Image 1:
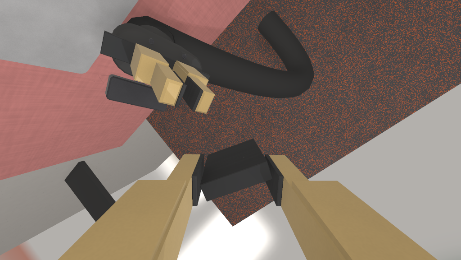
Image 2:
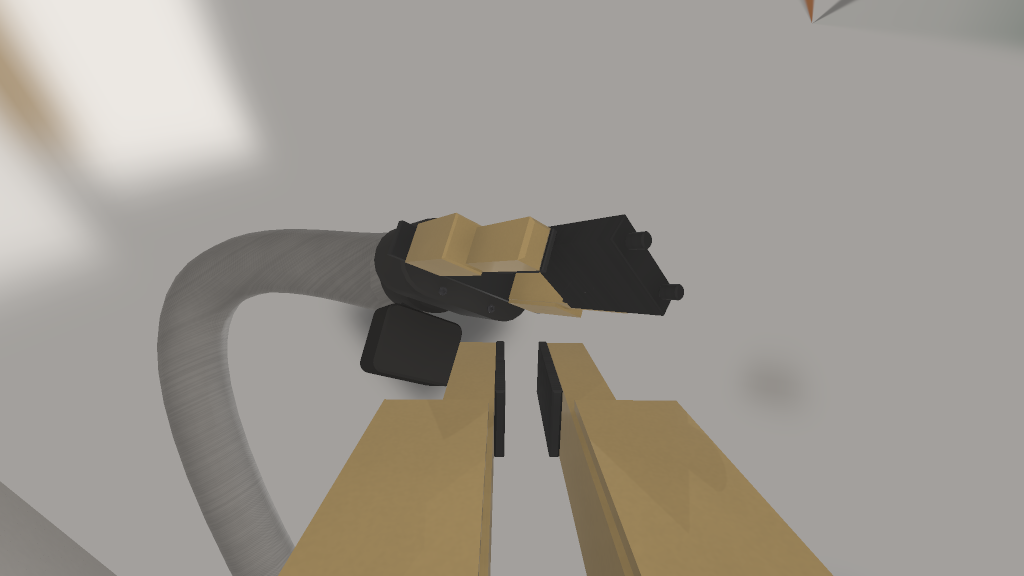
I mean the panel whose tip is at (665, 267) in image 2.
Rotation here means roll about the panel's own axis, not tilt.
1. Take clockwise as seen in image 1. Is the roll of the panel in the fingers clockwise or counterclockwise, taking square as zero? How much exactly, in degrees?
21.1° counterclockwise
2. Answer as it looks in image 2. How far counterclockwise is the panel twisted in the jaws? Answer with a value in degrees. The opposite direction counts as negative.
-21.1
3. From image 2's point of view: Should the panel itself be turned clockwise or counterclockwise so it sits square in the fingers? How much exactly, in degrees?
21.1° counterclockwise
